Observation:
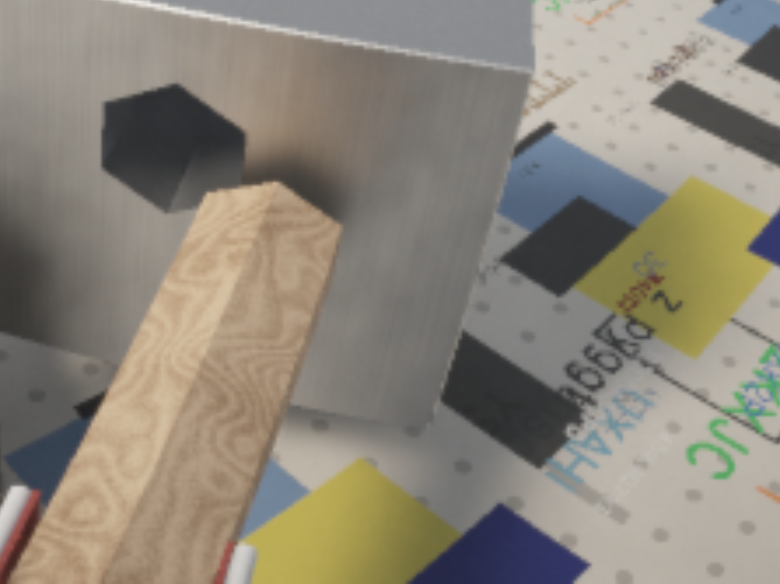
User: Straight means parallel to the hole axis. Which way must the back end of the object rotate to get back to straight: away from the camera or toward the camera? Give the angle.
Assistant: Toward the camera, 7°
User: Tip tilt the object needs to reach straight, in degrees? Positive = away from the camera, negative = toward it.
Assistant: +7°
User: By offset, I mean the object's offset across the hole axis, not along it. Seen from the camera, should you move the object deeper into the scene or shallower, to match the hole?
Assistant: Shallower
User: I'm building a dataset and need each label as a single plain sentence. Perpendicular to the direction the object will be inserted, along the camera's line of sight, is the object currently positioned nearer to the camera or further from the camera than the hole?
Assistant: It is positioned further from the camera.
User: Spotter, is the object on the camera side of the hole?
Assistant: No
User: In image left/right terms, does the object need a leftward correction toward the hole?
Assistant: Yes
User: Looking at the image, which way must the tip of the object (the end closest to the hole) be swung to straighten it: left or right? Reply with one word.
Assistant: left
